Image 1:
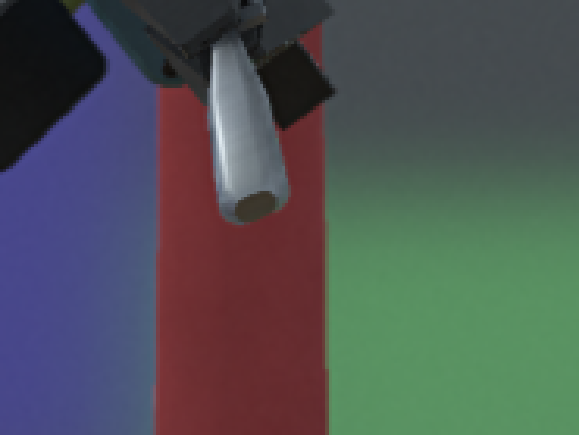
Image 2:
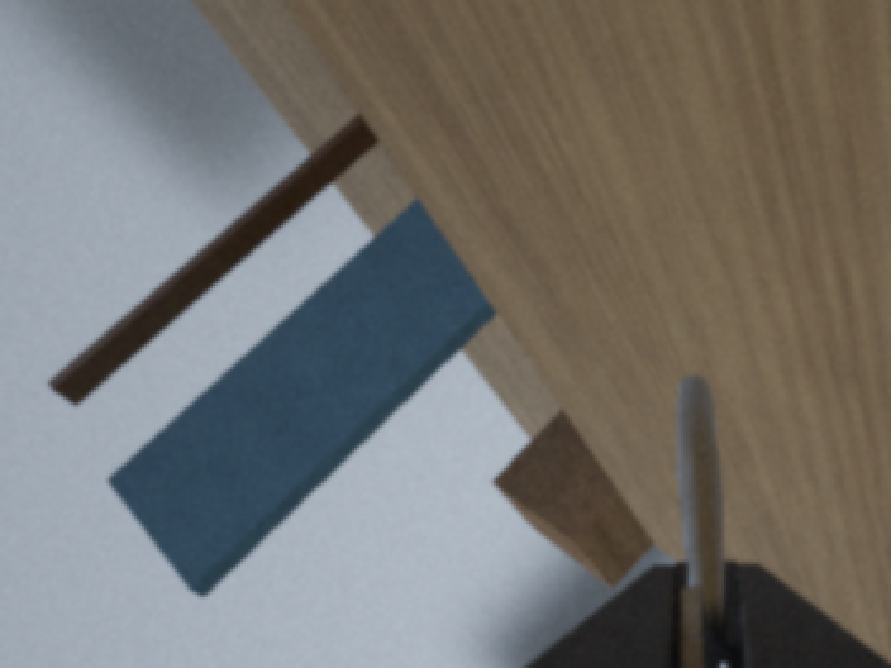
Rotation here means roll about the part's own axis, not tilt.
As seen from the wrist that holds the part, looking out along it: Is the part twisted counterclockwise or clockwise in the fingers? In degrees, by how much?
11.8° counterclockwise
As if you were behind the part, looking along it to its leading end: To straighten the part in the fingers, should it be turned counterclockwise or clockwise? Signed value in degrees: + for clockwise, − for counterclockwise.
11.8
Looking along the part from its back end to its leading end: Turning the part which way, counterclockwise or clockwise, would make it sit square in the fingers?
Clockwise
